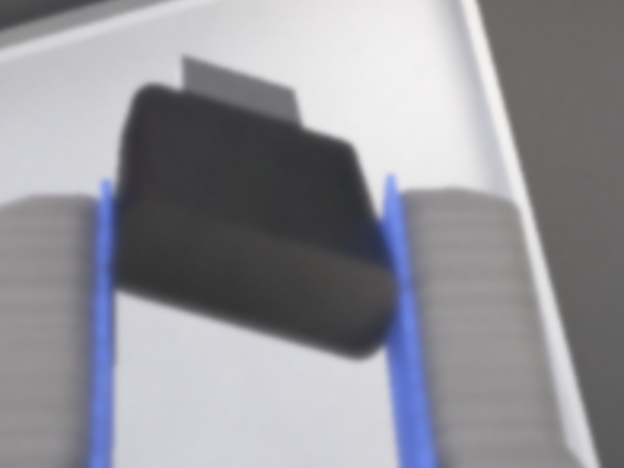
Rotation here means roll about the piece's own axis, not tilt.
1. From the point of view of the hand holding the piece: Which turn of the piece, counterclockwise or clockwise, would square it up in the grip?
Counterclockwise

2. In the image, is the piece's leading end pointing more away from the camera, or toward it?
Away
